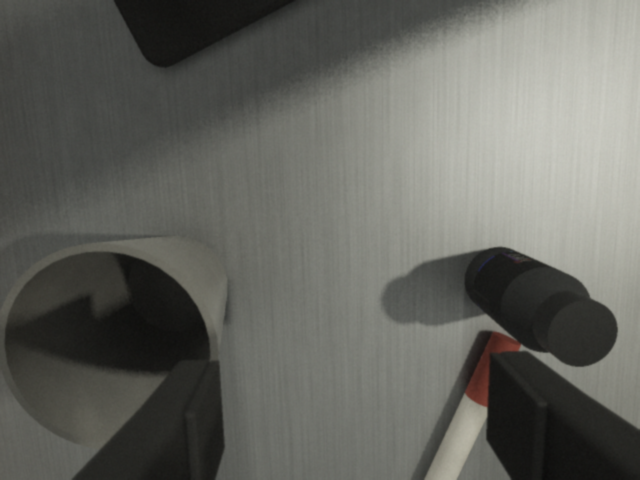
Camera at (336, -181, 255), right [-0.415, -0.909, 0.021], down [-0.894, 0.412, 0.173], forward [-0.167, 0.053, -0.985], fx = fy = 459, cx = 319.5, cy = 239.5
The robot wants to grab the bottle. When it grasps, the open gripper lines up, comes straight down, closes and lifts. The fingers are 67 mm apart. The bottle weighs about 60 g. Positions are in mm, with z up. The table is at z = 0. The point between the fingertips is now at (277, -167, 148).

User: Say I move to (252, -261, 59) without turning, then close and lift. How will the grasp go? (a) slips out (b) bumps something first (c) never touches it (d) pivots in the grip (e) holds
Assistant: a

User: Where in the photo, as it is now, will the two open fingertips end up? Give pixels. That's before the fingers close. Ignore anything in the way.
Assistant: (478, 261) and (628, 257)

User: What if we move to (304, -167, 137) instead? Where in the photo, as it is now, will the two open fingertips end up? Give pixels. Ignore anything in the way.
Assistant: (184, 298) and (436, 292)

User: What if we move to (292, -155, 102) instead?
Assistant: (196, 311) and (389, 306)

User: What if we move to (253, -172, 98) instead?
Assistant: (290, 381) and (472, 376)

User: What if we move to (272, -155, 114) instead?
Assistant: (214, 377) and (419, 371)
